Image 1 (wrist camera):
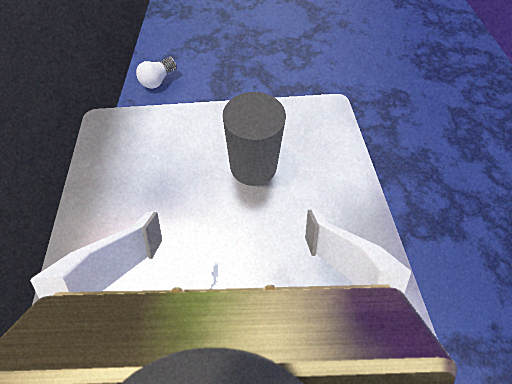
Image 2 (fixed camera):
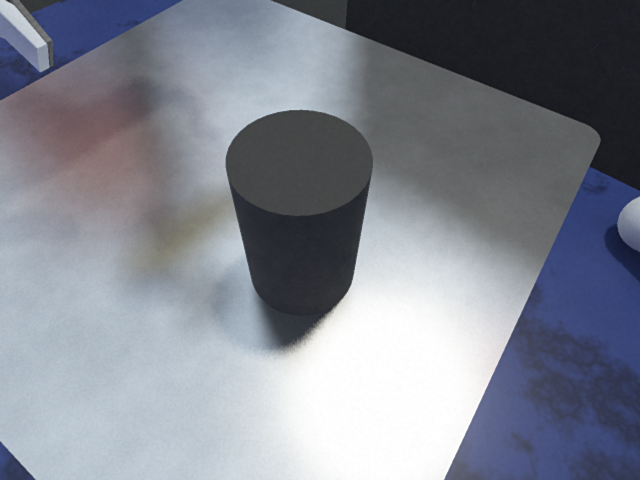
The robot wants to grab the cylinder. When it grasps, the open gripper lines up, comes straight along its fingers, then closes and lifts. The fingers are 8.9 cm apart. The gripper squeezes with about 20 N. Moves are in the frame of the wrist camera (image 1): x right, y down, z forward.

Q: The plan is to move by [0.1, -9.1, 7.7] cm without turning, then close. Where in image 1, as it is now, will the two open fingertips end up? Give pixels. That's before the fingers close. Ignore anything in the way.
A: [193, 116] and [289, 115]

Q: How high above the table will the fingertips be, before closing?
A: 6.2 cm

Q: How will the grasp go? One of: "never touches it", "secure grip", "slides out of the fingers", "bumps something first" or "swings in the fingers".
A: secure grip

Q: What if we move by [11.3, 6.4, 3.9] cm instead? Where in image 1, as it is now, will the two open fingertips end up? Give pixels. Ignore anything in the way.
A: [327, 301] and [440, 299]

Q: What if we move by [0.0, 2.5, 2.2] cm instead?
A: [173, 257] and [299, 254]

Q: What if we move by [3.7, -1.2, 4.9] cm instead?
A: [230, 203] and [339, 201]

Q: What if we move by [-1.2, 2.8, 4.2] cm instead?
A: [166, 254] and [280, 251]
